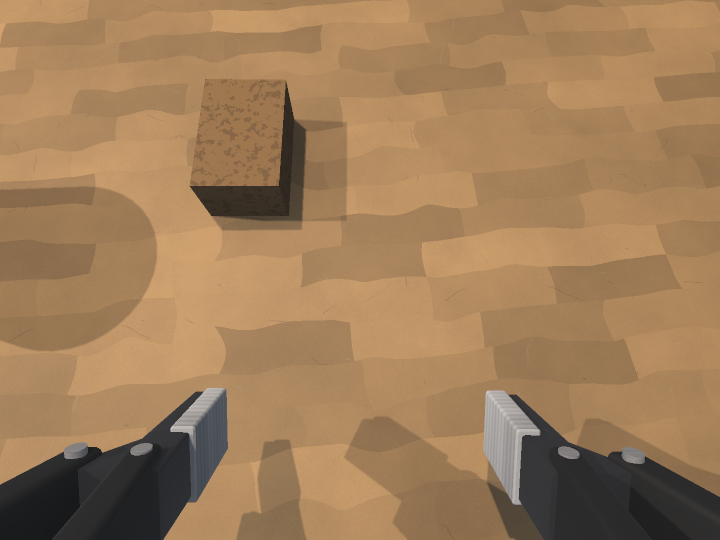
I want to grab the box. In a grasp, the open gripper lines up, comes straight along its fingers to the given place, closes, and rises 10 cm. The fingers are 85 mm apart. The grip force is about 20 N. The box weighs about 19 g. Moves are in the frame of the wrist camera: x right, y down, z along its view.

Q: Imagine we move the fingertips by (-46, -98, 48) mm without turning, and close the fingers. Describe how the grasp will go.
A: The fingers miss it, and close on air.

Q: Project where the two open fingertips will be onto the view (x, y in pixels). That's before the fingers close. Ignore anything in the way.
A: (158, 160) and (349, 162)

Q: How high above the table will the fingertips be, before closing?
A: 38 mm
